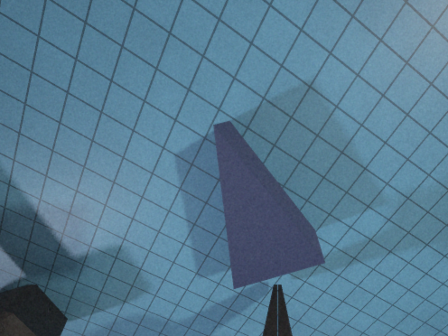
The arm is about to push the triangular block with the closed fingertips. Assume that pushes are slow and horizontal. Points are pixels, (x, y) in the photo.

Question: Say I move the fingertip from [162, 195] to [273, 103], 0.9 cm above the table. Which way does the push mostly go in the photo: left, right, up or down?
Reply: right

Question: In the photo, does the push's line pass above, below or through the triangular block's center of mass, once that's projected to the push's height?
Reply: Above it

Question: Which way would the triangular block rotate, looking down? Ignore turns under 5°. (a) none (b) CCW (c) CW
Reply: c
